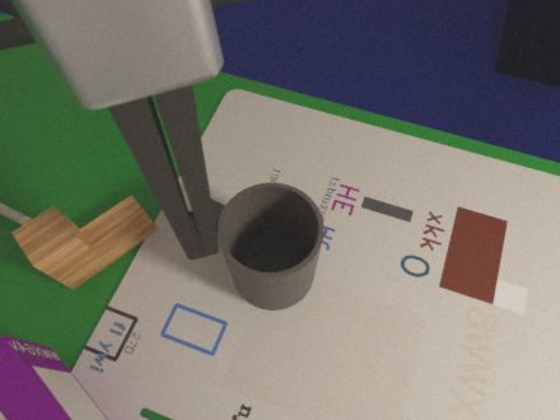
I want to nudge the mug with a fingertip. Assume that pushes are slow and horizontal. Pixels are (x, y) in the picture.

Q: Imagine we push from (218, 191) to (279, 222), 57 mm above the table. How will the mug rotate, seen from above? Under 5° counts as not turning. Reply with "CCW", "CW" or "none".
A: CW
